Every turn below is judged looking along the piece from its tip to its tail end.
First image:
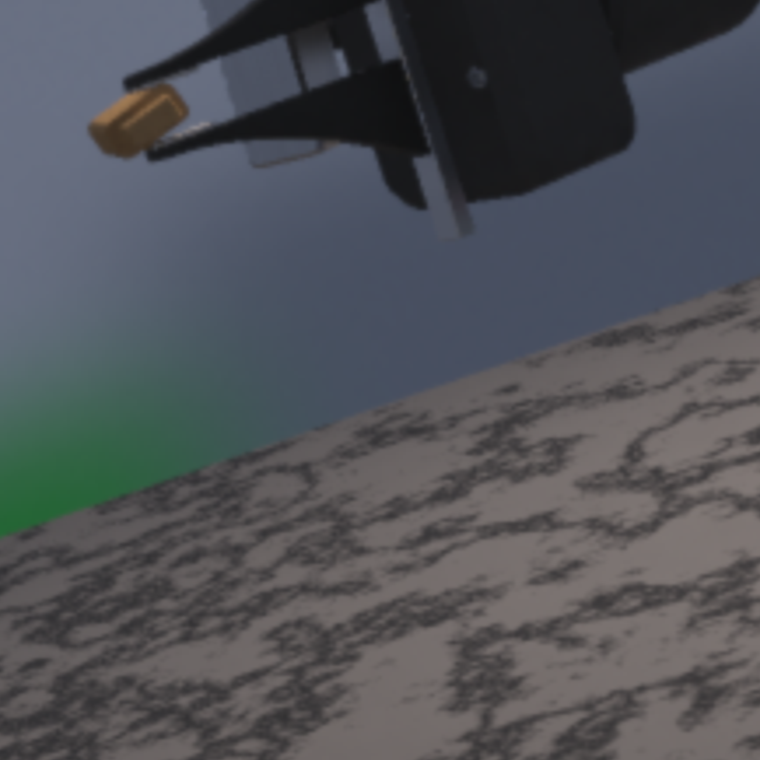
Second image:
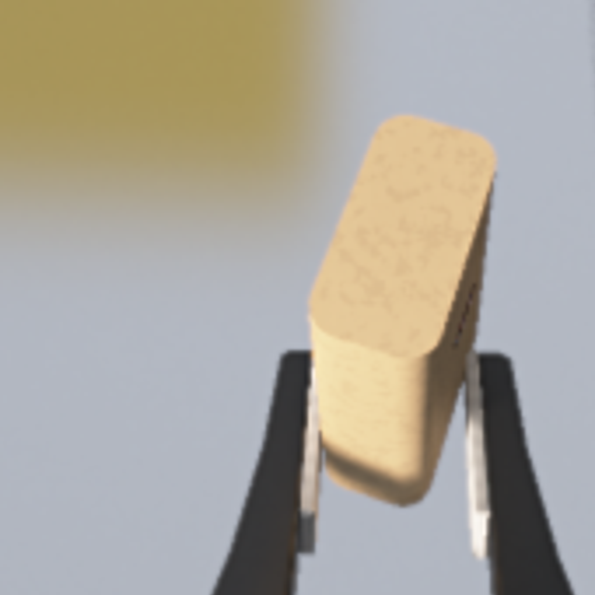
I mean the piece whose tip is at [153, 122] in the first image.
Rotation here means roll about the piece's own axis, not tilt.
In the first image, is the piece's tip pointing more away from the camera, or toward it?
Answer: Toward

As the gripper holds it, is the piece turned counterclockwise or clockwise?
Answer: Counterclockwise

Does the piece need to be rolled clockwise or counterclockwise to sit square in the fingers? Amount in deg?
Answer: Clockwise, 18°
